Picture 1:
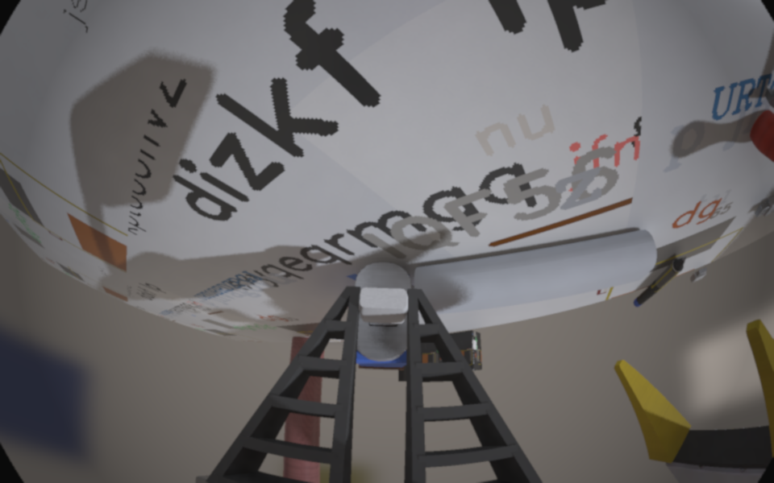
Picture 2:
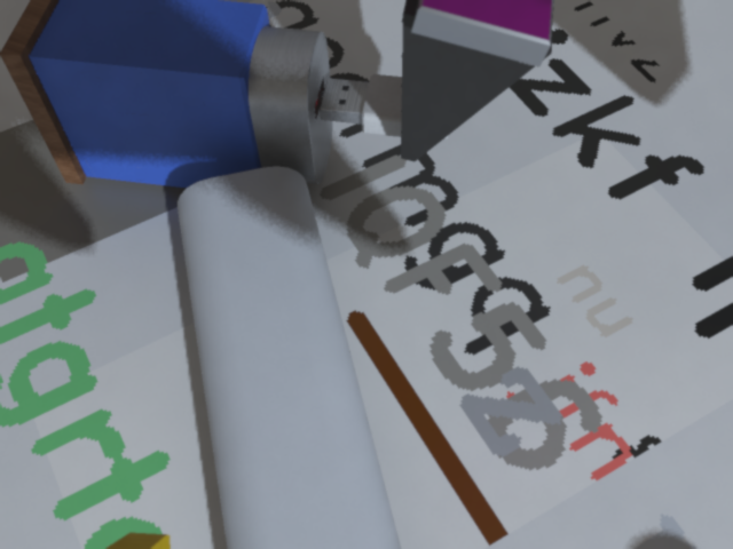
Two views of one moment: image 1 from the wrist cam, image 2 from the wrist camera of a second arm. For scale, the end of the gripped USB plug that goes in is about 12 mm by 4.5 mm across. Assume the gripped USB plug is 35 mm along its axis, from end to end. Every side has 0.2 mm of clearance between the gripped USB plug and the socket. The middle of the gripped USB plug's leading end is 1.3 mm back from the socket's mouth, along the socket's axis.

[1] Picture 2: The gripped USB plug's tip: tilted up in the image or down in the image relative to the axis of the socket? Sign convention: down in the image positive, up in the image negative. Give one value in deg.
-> 0
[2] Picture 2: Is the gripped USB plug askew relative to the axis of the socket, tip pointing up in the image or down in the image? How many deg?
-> 0 deg
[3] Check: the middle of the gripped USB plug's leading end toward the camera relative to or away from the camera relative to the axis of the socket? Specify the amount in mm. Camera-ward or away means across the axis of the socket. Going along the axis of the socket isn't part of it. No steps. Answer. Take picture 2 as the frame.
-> 0.1 mm toward
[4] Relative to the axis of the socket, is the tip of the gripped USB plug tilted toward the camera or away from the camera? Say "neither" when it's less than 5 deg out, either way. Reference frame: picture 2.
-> neither
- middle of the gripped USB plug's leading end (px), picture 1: (383, 320)
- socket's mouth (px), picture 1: (383, 320)
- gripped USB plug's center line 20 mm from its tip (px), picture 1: (383, 309)
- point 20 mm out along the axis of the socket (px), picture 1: (383, 310)
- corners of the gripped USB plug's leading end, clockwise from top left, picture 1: (370, 314), (396, 315), (396, 325), (369, 324)
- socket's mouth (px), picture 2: (319, 98)
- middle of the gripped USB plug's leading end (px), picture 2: (324, 98)
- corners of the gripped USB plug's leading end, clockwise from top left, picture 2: (327, 77), (328, 89), (320, 120), (319, 108)
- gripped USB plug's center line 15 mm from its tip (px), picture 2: (377, 104)
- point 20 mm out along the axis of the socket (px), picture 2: (391, 106)
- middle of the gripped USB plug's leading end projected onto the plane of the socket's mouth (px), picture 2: (319, 98)
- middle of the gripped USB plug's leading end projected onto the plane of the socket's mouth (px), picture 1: (383, 320)
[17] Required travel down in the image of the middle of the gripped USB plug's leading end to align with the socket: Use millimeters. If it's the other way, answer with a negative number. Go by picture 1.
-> -0.1
